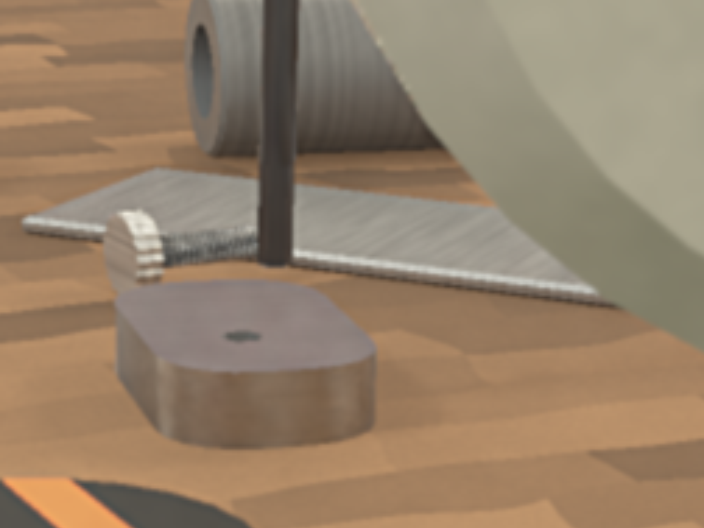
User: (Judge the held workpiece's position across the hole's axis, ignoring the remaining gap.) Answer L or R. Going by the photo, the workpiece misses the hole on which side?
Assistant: R

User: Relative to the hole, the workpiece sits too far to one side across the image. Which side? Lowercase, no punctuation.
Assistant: right
